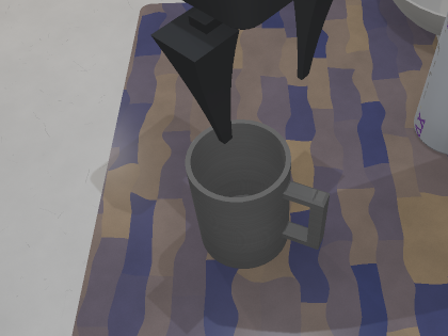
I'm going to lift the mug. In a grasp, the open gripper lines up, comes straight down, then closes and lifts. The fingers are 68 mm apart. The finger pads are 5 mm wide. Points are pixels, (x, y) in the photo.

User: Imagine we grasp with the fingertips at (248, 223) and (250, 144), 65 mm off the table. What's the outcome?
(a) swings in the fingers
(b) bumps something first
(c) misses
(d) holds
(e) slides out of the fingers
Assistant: b
